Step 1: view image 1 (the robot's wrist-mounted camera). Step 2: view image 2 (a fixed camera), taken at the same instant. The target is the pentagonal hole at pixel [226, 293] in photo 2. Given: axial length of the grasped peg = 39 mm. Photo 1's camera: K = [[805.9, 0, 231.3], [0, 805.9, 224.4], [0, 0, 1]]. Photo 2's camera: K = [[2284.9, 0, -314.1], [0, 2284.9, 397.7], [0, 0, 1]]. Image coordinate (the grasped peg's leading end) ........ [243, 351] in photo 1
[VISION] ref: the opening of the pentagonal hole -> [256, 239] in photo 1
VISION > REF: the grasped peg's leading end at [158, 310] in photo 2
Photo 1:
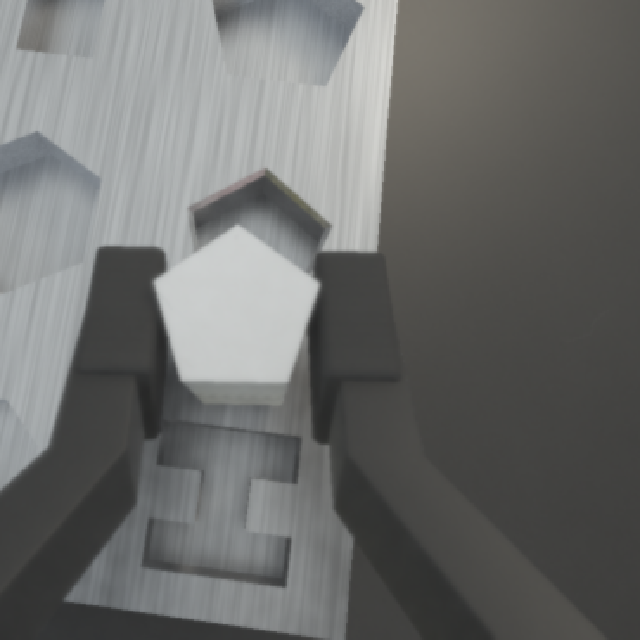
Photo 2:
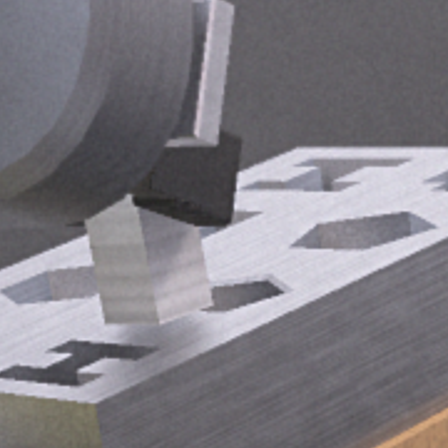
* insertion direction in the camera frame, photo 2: [0.20, 0.94, 0.26]
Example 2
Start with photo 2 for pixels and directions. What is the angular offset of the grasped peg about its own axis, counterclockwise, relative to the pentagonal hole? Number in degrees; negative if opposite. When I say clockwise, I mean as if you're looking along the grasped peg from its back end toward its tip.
6
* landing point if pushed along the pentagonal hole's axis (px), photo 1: [243, 353]
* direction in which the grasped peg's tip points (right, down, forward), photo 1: [0.04, 0.29, 0.96]
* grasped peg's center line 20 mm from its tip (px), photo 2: [140, 214]
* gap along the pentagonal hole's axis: 3 mm
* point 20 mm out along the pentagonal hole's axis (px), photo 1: [259, 206]
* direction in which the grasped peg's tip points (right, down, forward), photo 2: [0.23, 0.95, 0.23]
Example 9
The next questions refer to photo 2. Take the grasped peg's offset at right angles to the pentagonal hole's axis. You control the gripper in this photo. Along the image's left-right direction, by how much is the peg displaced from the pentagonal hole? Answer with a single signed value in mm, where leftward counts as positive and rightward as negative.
+14 mm
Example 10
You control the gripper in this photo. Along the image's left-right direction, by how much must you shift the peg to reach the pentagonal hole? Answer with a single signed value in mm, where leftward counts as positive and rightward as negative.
-14 mm
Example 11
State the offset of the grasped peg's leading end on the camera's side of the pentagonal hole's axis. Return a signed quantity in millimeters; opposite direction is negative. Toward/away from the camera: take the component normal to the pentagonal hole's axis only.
16
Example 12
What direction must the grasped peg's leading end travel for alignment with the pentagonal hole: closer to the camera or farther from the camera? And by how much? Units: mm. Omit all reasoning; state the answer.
farther, 16 mm
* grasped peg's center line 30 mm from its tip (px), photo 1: [238, 321]
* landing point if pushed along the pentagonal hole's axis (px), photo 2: [160, 324]
